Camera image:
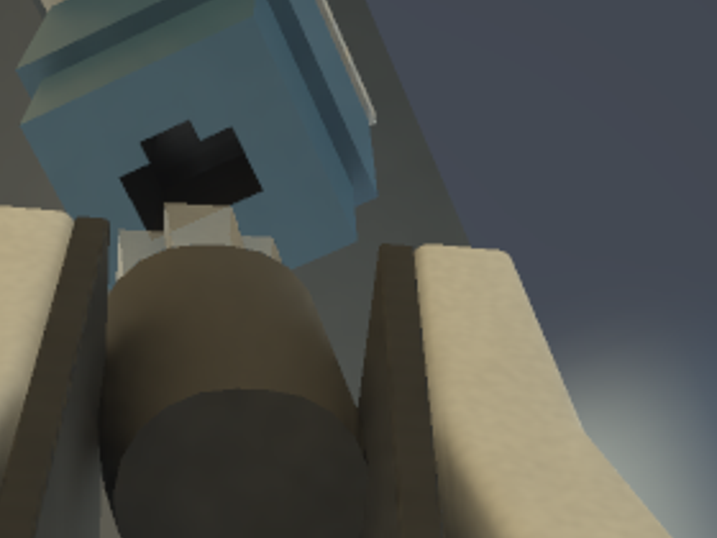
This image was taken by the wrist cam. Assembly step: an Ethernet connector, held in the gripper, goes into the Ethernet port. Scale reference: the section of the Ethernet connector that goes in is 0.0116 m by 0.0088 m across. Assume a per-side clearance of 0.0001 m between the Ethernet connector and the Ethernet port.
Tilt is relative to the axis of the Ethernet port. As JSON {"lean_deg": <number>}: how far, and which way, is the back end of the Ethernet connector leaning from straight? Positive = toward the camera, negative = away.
{"lean_deg": 5}
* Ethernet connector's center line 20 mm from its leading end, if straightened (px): [176, 385]
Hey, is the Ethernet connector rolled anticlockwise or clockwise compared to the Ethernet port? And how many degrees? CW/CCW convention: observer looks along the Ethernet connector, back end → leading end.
30 degrees clockwise
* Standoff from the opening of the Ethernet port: 33.2 mm
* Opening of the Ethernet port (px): [191, 184]
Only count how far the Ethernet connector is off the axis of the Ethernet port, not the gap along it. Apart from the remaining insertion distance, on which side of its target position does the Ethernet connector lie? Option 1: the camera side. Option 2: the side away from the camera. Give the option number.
1
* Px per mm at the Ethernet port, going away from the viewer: 10.2
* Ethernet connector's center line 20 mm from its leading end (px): [214, 368]
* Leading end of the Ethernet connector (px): [193, 274]
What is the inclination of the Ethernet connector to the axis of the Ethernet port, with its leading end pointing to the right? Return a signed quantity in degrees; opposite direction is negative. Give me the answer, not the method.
-6
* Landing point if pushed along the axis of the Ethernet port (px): [213, 144]
